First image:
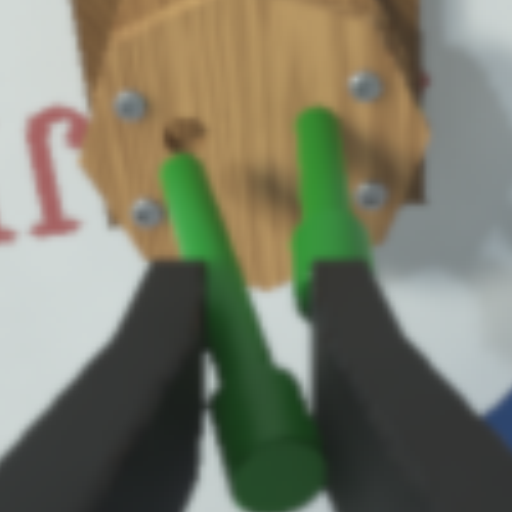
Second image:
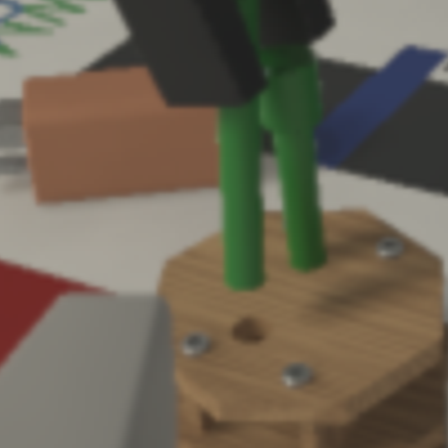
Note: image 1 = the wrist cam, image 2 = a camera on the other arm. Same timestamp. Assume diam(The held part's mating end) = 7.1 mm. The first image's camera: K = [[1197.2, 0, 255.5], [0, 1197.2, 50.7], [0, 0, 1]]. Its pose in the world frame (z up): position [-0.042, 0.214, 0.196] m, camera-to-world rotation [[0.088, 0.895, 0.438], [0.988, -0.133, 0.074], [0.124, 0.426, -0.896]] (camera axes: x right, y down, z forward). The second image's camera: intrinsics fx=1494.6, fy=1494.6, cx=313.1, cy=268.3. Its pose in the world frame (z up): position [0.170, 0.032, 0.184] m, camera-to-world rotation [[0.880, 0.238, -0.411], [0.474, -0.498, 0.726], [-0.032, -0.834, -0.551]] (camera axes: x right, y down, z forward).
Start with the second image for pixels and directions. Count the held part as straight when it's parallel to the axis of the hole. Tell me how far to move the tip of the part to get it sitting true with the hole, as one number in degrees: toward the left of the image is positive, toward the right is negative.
-5.7°
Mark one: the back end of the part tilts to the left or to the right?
right
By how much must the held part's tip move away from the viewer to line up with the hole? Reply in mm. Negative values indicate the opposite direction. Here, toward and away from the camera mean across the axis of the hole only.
0.0
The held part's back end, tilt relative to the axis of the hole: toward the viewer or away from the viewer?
away
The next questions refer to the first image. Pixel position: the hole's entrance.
[185, 136]
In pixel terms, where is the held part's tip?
[182, 174]
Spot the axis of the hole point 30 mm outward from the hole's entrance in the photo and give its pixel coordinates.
[175, 246]
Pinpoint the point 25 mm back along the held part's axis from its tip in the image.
[211, 264]
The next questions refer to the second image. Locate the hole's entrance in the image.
[252, 329]
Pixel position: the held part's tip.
[245, 281]
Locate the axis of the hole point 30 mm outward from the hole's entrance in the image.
[231, 194]
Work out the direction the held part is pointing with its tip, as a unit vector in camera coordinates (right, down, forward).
[0.01, 0.88, 0.47]
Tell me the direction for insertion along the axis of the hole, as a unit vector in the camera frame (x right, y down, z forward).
[0.09, 0.77, 0.63]
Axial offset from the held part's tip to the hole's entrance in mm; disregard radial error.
11.2 mm
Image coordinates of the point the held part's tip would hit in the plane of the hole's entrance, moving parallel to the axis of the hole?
[252, 329]
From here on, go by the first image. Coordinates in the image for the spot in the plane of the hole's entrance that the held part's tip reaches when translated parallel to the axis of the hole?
[186, 136]
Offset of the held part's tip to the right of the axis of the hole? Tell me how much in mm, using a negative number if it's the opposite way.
0.0
